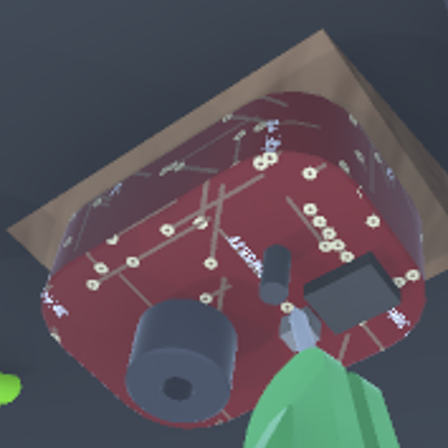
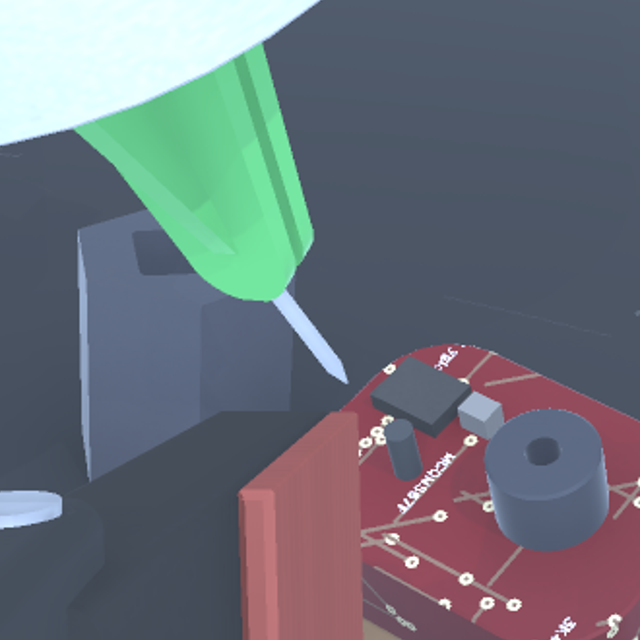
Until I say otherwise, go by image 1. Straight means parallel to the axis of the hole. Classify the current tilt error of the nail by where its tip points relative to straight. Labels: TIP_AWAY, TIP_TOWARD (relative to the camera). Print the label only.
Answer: TIP_AWAY
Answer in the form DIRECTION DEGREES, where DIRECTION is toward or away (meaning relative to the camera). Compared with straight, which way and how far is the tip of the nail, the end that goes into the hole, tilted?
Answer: away 18
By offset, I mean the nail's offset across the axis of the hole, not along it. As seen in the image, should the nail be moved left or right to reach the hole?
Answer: Left
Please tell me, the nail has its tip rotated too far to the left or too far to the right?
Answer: Too far to the left.
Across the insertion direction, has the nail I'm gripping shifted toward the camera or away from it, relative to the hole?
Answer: It has shifted toward the camera.
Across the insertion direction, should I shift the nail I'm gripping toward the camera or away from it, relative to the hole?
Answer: I should shift it away from the camera.
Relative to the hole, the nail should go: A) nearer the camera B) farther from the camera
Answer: B
